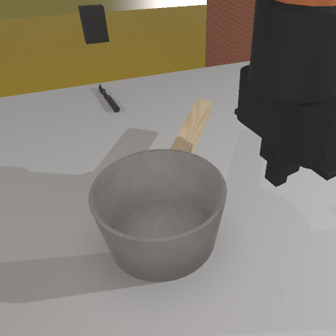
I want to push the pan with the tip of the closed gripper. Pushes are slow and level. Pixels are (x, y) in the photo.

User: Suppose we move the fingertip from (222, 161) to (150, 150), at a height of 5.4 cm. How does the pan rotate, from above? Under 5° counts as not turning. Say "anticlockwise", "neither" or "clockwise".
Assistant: anticlockwise
